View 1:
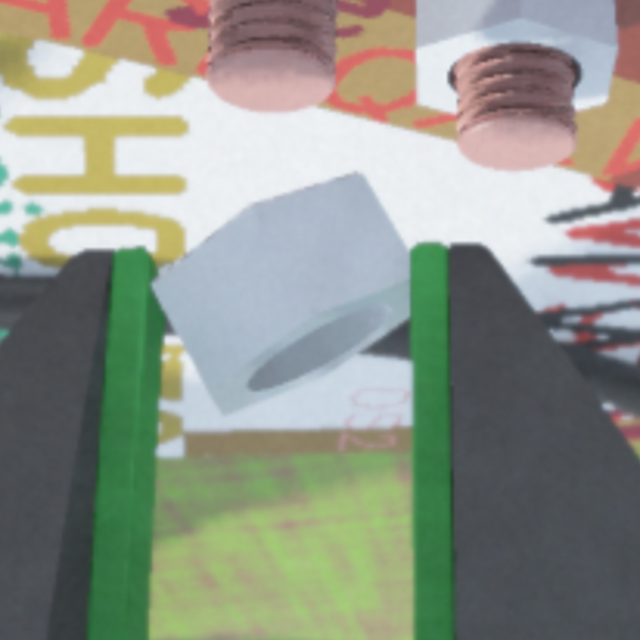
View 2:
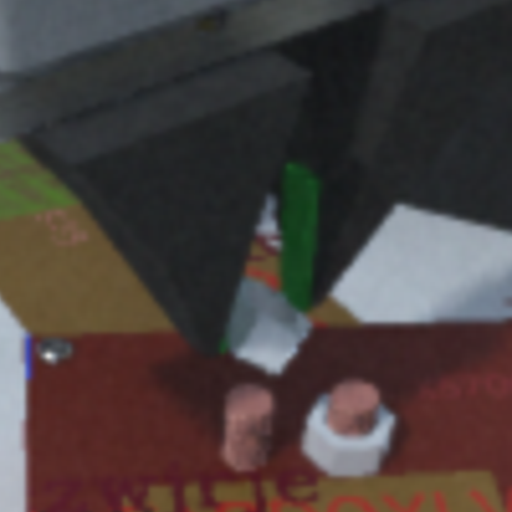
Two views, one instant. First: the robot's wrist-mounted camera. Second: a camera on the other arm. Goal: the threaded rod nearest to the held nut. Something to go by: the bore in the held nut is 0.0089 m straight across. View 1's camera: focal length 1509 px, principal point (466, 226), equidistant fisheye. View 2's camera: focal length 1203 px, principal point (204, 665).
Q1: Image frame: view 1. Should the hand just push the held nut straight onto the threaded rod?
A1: No. Swing the held nut's tail end 30 degrees left and 3 degrees towards the camera, pivoting on its leading end. Shift the held nut 0.1 cm away from the camera. Then push it straight on.
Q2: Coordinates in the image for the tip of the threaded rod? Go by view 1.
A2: (270, 85)
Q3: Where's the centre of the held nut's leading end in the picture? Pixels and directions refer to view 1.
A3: (260, 243)
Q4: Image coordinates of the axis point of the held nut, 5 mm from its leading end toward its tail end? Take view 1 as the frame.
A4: (303, 320)
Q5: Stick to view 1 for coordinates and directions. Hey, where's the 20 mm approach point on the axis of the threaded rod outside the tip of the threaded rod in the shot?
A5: (259, 412)
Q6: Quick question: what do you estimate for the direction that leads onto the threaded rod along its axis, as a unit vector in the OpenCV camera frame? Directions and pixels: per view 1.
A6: [-0.02, -0.92, 0.40]
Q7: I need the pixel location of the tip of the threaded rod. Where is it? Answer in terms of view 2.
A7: (250, 400)
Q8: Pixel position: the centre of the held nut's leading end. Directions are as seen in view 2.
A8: (249, 343)
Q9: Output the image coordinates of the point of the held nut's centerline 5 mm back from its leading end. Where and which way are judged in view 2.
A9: (266, 316)
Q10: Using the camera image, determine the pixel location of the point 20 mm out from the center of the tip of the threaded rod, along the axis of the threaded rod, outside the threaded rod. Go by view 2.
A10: (259, 298)
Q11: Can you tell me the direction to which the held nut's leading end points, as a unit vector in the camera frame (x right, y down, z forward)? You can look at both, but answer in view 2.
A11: [-0.49, 0.65, 0.58]
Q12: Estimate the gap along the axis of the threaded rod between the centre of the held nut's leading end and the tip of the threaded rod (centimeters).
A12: 1.1 cm
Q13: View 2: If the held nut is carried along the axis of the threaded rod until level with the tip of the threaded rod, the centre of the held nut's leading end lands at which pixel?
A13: (244, 395)
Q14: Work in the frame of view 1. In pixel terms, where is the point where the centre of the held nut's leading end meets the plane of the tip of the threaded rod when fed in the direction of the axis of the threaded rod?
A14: (267, 74)
